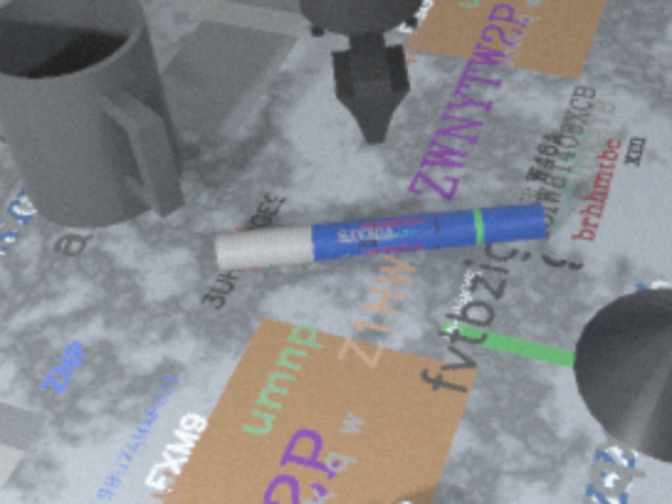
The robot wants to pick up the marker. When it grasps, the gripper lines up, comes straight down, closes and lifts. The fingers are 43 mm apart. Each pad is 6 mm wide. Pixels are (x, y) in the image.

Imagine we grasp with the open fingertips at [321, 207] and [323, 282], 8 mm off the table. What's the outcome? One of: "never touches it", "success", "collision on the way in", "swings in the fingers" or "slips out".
success
